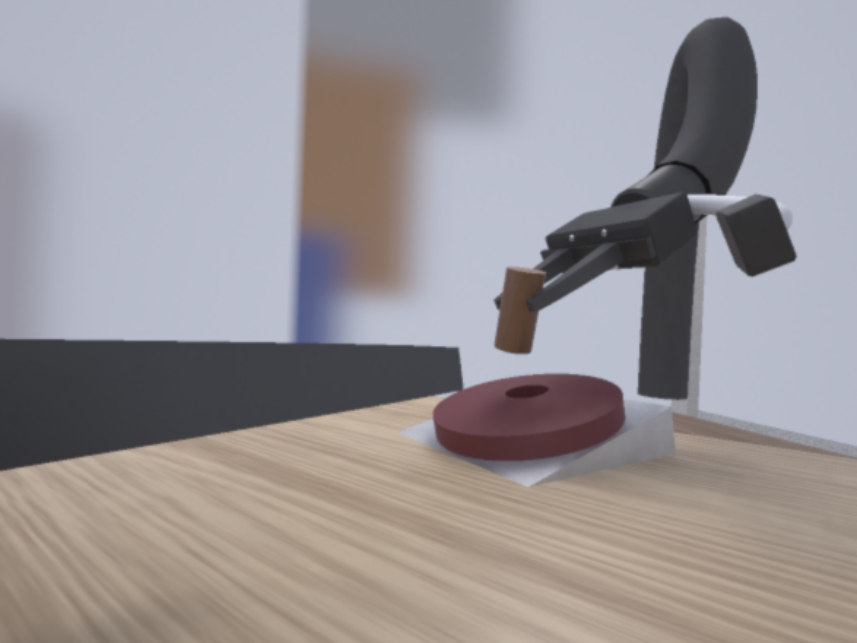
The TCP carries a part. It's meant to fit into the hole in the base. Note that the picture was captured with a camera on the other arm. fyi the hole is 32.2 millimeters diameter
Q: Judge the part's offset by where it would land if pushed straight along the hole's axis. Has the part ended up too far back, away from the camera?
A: Yes

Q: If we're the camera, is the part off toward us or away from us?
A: away from us

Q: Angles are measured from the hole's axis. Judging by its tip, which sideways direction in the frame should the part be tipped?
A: Right

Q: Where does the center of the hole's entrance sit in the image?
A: x=526, y=391

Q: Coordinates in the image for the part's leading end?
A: x=512, y=348

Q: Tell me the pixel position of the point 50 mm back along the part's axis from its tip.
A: x=523, y=283

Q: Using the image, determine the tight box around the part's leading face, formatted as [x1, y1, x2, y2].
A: [493, 342, 531, 354]

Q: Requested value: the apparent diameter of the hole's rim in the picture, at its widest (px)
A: 44 px

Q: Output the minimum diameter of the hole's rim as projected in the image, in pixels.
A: 13 px

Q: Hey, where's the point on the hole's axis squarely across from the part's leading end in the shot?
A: x=521, y=350

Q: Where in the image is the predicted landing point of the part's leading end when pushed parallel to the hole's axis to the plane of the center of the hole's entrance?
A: x=518, y=387

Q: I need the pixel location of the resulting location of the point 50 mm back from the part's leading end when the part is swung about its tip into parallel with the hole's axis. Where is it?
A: x=503, y=282
